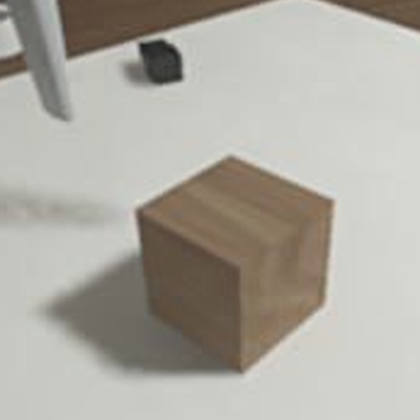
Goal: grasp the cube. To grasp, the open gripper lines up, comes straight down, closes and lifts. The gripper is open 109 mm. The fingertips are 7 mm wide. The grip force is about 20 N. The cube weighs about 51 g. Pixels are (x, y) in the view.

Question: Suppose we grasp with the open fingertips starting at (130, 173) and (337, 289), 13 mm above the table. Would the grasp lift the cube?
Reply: No.
